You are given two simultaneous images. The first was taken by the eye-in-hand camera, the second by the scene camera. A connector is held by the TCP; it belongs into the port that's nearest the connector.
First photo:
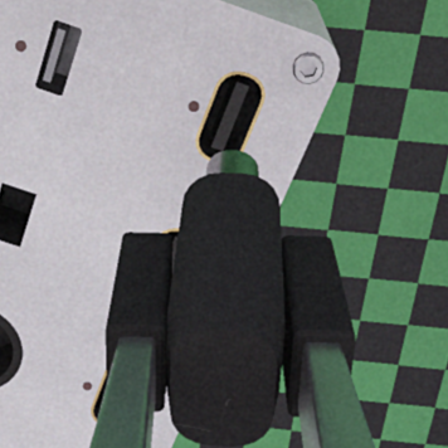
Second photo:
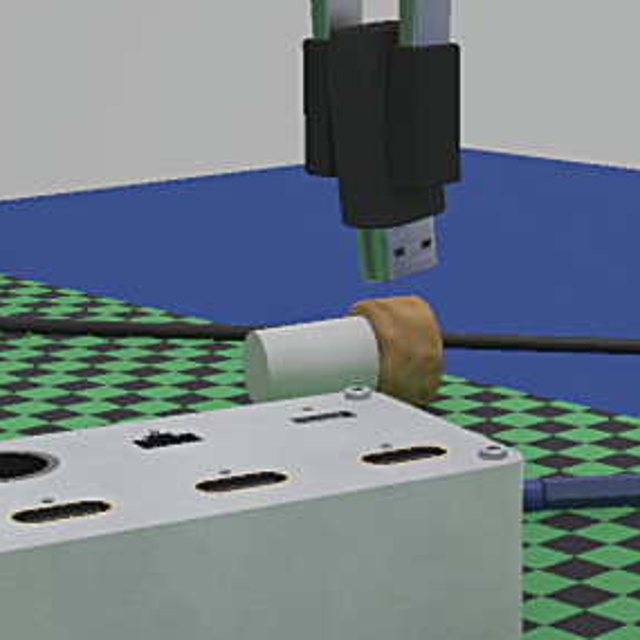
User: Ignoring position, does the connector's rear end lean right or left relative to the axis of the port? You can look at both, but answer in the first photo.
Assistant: Left
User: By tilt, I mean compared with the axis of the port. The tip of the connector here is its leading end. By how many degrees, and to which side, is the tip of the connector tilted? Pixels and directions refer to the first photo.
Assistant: 2° to the right
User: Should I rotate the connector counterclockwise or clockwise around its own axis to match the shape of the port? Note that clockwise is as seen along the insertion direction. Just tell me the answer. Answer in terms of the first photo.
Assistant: Clockwise
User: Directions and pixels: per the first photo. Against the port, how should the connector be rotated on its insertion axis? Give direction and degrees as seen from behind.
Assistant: Clockwise 19°
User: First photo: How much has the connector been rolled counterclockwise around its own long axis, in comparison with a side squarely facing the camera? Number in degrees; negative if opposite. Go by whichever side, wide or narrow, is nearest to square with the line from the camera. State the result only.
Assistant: 0
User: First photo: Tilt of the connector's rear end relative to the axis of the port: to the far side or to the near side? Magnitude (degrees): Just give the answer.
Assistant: Far side, 5°
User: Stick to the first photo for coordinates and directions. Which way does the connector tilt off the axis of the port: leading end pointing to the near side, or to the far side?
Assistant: Near side
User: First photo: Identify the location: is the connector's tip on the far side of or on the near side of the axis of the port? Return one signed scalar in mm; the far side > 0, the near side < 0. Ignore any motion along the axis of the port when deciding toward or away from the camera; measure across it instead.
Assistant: 1
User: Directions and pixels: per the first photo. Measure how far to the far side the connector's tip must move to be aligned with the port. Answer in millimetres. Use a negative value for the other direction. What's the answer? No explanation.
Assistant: -1
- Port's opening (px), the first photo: (229, 118)
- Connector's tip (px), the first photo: (231, 198)
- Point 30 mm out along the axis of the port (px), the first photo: (232, 183)
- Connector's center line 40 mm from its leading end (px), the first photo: (223, 370)
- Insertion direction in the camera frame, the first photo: [0.08, -0.47, 0.88]
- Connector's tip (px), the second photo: (399, 271)
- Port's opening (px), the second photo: (404, 455)
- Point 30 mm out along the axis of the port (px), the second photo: (403, 291)
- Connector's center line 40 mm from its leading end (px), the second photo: (378, 46)
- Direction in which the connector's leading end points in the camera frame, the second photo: [0.07, 0.97, 0.22]
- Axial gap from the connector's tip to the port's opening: 34 mm
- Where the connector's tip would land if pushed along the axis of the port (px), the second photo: (400, 456)
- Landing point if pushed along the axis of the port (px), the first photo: (228, 123)
